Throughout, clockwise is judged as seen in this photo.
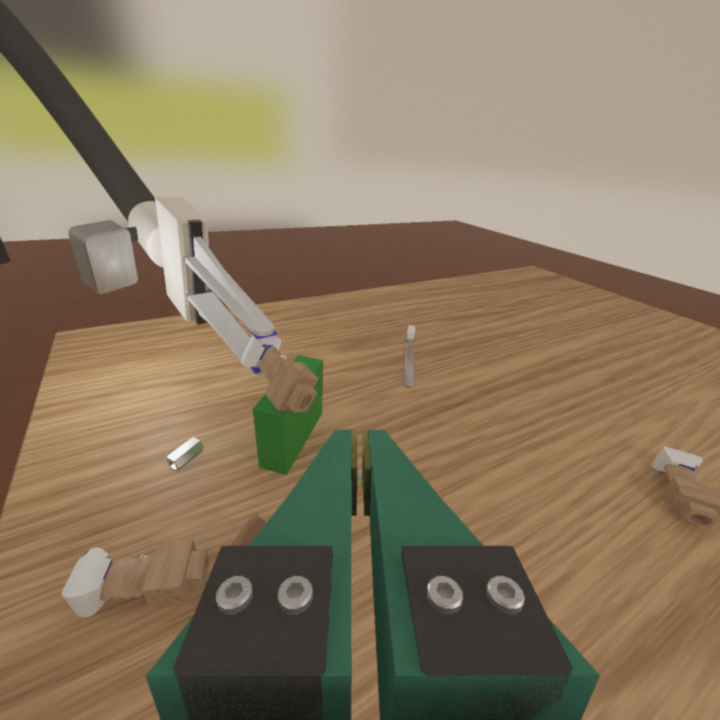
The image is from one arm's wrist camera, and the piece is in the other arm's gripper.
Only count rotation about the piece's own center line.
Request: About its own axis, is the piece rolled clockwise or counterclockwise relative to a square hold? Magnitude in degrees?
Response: Clockwise, 24°
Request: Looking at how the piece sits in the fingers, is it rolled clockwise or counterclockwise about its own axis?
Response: Clockwise
